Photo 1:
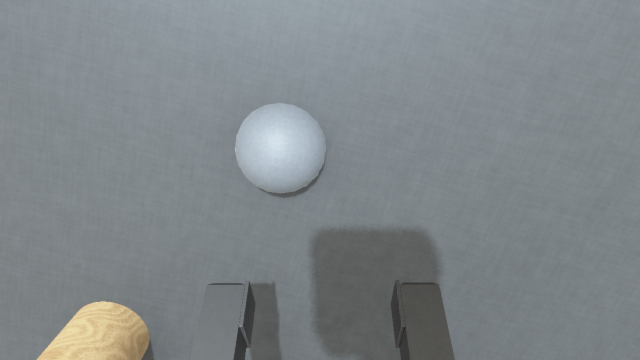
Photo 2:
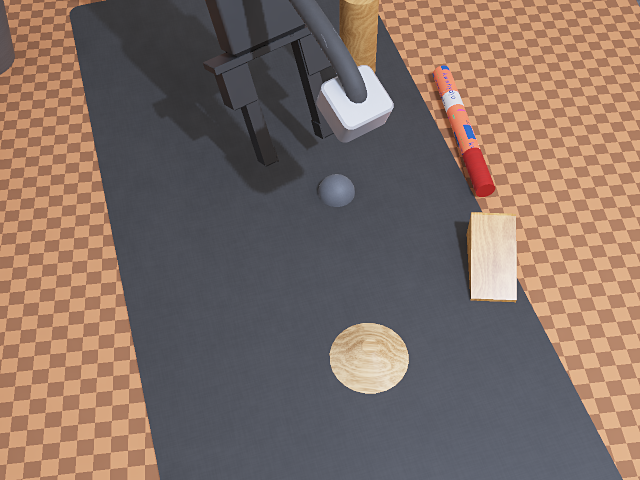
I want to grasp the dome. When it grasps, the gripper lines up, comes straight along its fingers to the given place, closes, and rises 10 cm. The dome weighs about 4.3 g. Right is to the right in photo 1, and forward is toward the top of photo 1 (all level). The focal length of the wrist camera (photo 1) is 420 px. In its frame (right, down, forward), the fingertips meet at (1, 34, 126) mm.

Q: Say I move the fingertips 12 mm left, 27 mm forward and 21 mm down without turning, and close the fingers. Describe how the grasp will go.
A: It slips out of the fingers as they lift.

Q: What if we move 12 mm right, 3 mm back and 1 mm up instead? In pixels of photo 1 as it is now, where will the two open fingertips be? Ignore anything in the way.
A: (292, 303) and (432, 303)
